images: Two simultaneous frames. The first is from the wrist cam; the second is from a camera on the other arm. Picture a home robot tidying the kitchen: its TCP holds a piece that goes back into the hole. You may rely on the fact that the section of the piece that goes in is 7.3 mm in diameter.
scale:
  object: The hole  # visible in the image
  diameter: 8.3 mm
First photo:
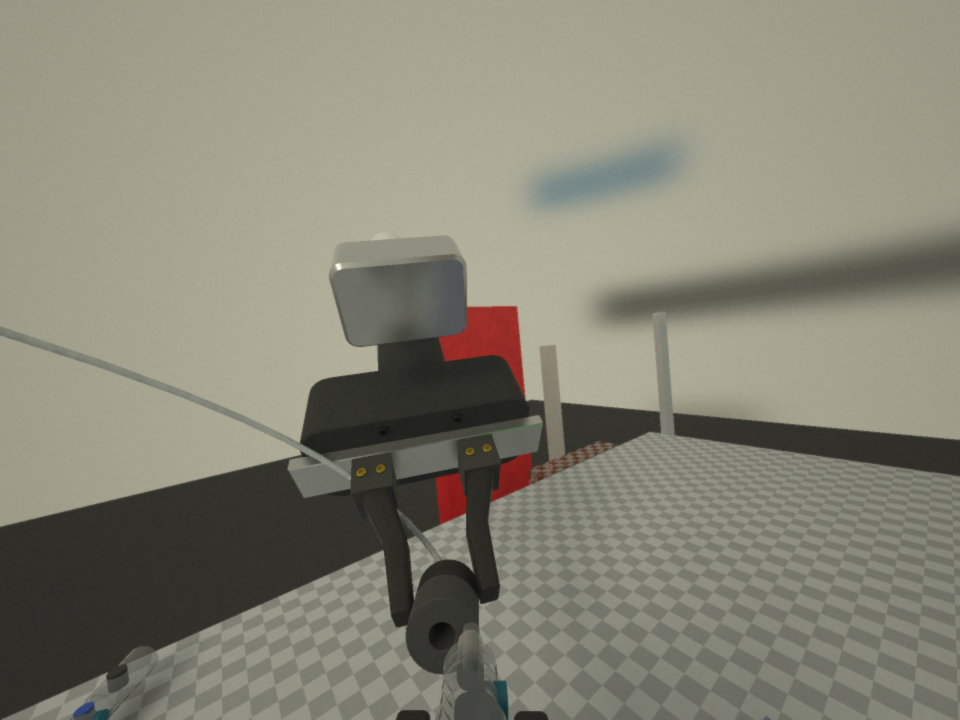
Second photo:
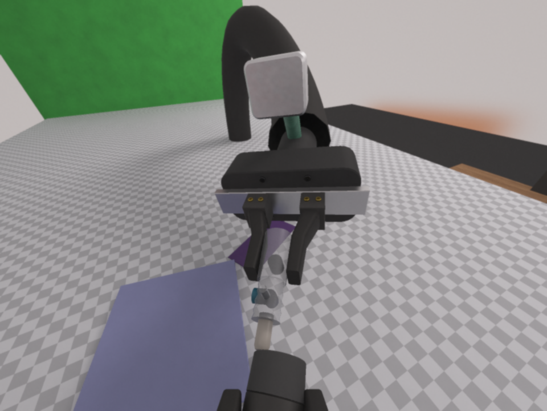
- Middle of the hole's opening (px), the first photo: (442, 636)
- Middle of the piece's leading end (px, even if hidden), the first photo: (470, 639)
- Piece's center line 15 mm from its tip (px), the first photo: (470, 677)
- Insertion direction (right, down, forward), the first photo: [0.00, 0.06, 1.00]
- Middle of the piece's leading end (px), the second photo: (261, 350)
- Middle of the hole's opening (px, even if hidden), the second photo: (279, 357)
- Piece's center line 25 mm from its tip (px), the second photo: (269, 292)
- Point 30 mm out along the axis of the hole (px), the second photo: (288, 289)
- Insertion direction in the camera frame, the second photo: [-0.18, 0.67, -0.72]
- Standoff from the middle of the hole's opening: 1.4 mm
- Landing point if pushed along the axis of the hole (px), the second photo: (260, 354)
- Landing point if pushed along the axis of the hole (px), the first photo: (470, 636)

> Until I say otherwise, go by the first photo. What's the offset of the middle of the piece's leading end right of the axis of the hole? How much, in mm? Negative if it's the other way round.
8.6

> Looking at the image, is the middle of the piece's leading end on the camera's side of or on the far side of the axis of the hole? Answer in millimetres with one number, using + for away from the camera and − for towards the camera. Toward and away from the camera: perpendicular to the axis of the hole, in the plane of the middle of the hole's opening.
-0.7

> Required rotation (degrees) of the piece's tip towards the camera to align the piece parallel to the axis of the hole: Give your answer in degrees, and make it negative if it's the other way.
5
